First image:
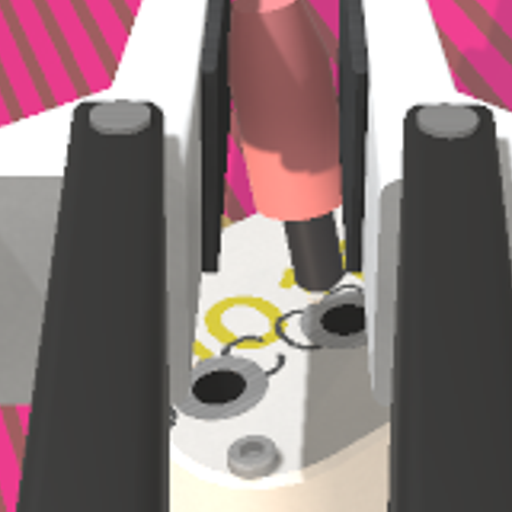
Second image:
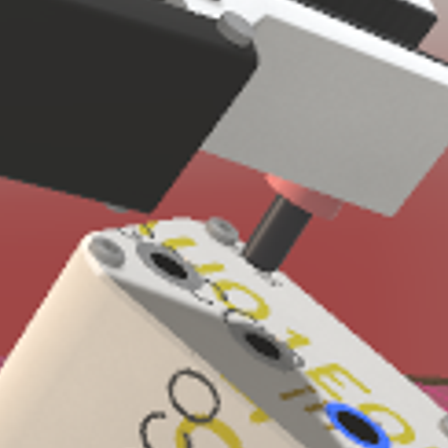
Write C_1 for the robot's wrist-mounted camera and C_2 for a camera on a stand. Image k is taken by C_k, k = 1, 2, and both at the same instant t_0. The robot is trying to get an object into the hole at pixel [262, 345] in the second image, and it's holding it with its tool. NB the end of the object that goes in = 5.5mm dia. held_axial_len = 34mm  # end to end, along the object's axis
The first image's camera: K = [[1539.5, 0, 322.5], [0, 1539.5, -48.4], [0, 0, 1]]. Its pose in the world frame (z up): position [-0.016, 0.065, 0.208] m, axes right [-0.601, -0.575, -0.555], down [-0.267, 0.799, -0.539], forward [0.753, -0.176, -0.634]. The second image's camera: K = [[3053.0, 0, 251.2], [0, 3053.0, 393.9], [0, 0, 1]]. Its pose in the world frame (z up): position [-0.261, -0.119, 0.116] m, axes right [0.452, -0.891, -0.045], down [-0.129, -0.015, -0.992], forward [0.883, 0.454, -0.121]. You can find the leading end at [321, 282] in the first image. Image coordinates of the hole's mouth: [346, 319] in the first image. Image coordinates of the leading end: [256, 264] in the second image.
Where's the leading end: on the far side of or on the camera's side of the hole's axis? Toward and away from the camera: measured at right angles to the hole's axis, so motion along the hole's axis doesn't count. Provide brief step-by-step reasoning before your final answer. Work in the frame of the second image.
The second image: leading end at [256, 264], hole at [262, 345]
The first image: leading end at [321, 282], hole at [346, 319]
Let g be the gap along the axis, d the offset away from the second image's camera, and s the offset to the right in the second image
s ≈ -6.6 mm
In the second image it looks 8.5 mm out along the axis: 0.93 g + 0.36 d = 8.5
In the first image it looks -2.3 mm across the axis (right is positive): -0.8 d + 0.6 s = -2.3
Solving: g = 9.9 mm, d = -2.1 mm
Answer: Camera's side
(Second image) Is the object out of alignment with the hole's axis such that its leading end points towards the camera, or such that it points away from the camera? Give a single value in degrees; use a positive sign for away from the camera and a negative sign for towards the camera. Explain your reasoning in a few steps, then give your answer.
Leading end at [256, 264]
10 mm back along its center line: [296, 203]
If it were straight, that would be at [295, 205]
The difference has a component of 2.4 px away from the camera
At about 2.44 px/mm, that's 2.4 / 2.44 = 1.0 mm
Its back end leans asin(1.0 / 10) = 6° that way, so its leading end points towards the camera
Answer: -6
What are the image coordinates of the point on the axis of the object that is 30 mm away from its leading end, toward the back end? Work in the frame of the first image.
[271, 30]
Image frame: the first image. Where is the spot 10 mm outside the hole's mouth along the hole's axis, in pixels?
[339, 246]
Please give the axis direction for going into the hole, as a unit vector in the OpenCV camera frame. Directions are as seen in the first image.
[0.08, 0.92, 0.39]
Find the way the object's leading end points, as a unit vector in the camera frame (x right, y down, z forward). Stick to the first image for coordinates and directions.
[0.17, 0.92, 0.34]
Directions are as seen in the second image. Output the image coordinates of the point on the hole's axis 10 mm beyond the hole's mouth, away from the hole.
[301, 287]
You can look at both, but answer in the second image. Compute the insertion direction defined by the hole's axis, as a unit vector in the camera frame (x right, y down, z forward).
[-0.52, 0.77, 0.38]
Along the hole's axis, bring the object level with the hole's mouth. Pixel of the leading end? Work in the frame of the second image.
[218, 323]
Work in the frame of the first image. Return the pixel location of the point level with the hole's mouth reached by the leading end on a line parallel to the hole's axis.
[328, 357]
